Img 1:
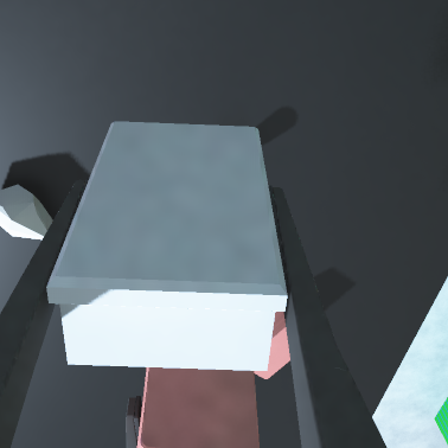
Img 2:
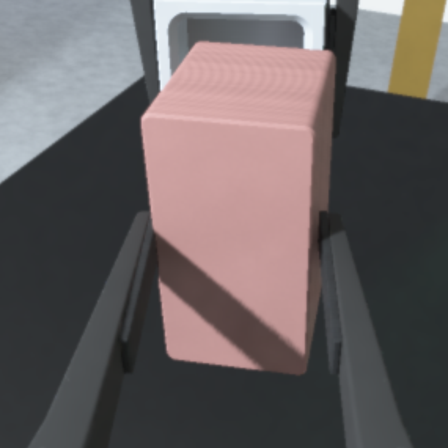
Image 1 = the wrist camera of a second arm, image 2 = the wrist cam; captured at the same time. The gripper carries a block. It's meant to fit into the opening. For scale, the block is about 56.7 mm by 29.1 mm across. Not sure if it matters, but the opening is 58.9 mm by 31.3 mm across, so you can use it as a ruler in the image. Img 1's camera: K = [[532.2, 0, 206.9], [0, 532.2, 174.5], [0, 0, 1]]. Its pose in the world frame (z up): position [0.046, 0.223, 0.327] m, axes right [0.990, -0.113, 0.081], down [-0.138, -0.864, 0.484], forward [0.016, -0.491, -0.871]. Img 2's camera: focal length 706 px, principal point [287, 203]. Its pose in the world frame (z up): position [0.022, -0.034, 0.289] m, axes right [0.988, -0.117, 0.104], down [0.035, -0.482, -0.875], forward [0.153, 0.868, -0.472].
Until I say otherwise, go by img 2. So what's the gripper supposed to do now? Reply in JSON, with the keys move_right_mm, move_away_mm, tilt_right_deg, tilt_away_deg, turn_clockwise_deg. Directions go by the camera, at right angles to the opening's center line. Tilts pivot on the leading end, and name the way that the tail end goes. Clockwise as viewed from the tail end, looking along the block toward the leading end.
{"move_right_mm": -6.8, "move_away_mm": 6.1, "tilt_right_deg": 6, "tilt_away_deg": -5, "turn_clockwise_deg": 0}

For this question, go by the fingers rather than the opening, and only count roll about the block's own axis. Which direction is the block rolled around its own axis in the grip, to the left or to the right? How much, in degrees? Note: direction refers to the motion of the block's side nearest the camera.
left, 1°

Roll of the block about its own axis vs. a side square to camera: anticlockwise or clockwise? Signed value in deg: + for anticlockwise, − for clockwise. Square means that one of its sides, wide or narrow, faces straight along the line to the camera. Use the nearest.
17
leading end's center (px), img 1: [202, 352]
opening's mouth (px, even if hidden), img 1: [177, 262]
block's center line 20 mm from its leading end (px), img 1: [192, 394]
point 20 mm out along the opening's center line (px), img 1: [176, 318]
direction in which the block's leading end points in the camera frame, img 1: [0.16, -0.81, -0.56]
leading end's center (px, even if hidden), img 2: [264, 166]
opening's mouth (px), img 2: [241, 134]
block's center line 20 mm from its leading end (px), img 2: [246, 217]
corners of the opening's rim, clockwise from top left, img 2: [175, 20], [304, 23], [299, 232], [188, 228]
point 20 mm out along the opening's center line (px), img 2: [234, 168]
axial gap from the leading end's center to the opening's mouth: 28.3 mm
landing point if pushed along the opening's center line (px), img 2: [271, 118]
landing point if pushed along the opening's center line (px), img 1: [206, 275]

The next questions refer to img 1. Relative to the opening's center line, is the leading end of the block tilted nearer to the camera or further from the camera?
nearer

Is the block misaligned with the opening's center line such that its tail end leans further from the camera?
yes
